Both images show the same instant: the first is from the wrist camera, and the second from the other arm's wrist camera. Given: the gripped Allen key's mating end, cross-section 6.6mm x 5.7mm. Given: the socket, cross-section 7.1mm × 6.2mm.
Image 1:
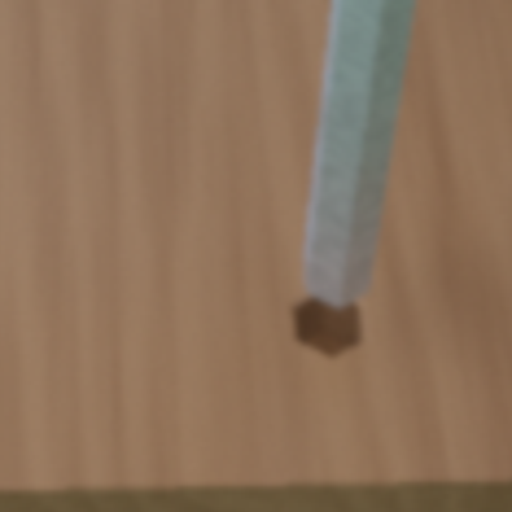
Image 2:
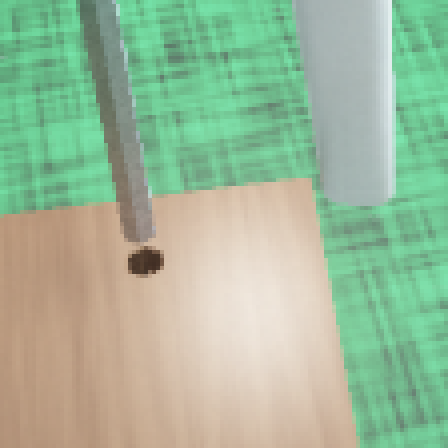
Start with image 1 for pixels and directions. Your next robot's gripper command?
Tilt the gripped Allen key's tail end 2° to the far side, pivoting on its tip. Shift the gripped Allen key 1 mm to the far side. Then guide it straight in.
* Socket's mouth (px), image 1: (329, 320)
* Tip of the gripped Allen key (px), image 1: (335, 278)
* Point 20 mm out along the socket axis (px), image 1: (345, 192)
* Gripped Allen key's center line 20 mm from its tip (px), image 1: (353, 150)
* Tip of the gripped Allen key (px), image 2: (139, 232)
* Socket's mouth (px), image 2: (144, 261)
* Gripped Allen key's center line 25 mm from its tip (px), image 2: (122, 139)
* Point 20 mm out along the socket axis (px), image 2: (131, 193)
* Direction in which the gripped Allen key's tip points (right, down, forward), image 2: [-0.02, 0.69, 0.72]
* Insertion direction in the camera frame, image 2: [-0.03, 0.66, 0.75]
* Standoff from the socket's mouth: 8 mm
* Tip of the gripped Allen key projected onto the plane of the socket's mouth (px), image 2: (144, 258)
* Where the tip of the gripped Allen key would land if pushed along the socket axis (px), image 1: (329, 326)
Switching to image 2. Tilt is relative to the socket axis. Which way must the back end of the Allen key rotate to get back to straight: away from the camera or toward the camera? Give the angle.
Toward the camera, 2°
